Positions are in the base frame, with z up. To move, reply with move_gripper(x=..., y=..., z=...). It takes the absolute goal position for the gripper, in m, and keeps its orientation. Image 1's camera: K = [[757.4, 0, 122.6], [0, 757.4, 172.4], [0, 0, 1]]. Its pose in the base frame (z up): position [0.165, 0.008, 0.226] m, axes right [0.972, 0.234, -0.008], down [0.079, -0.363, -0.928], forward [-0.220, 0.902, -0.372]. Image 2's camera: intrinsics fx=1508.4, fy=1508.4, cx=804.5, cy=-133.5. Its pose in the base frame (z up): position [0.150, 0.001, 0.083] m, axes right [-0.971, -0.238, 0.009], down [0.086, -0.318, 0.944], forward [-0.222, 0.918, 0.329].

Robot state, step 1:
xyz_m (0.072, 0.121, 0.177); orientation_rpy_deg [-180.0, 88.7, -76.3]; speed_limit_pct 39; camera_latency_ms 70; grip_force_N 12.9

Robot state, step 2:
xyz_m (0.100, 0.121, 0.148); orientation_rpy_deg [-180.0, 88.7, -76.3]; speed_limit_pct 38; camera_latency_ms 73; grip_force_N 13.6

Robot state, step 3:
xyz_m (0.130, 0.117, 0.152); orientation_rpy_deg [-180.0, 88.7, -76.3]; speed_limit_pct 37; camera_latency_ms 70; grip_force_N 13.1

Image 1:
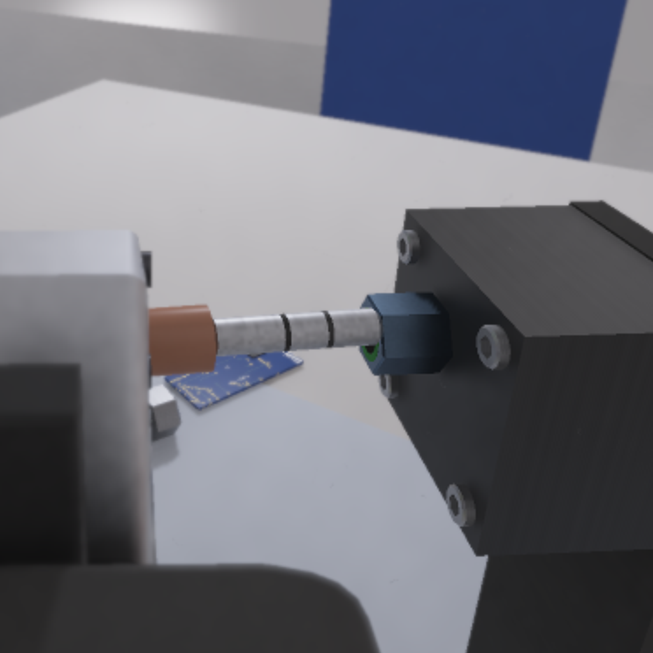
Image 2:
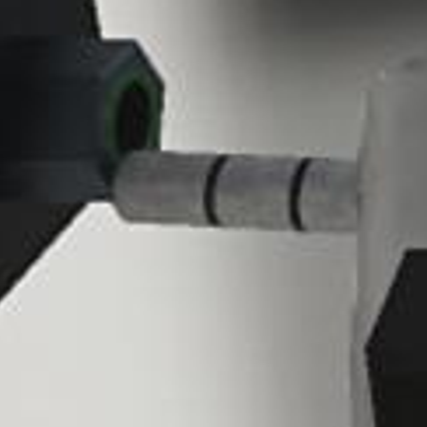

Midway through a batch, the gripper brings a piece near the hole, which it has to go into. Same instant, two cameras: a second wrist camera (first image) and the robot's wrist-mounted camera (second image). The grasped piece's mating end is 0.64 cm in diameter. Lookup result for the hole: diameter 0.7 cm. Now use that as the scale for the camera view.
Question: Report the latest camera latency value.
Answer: 70 ms
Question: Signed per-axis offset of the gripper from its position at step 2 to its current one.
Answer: (0.030, -0.004, 0.004)
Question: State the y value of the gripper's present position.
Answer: 0.117
